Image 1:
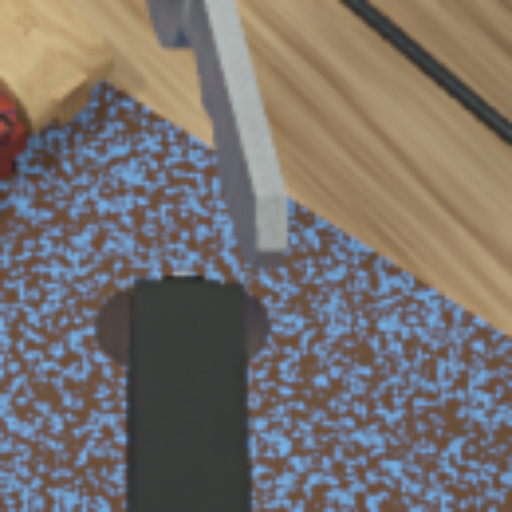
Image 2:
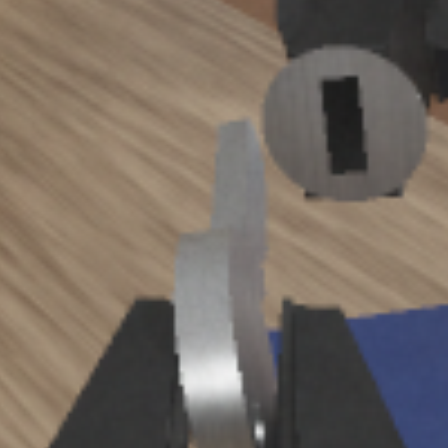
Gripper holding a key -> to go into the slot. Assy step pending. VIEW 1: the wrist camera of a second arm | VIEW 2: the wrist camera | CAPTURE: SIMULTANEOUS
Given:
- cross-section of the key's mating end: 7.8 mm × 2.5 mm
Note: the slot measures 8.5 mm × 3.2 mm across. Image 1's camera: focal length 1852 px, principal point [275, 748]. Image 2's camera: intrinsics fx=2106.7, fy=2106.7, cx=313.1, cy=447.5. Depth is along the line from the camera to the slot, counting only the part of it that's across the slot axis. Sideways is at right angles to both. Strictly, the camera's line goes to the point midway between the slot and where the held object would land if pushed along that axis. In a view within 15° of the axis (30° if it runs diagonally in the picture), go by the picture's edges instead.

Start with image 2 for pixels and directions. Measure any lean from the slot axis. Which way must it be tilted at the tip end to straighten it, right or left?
right
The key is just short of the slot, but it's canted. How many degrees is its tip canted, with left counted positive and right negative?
+9.4°
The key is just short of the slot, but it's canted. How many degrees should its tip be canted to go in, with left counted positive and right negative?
-9.4°
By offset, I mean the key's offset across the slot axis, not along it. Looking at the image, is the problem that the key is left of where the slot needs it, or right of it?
It's left of it.
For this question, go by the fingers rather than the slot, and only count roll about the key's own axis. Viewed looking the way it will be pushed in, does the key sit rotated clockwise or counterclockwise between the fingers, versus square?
counterclockwise
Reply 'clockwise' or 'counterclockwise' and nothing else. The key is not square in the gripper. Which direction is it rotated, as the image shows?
counterclockwise
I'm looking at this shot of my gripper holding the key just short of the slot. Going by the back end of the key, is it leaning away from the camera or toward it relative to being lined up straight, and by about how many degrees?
Toward the camera, 4.1°
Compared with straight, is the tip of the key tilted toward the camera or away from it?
The tip is tilted 4.1° away from the camera.
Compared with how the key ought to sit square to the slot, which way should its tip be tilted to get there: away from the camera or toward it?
Toward it
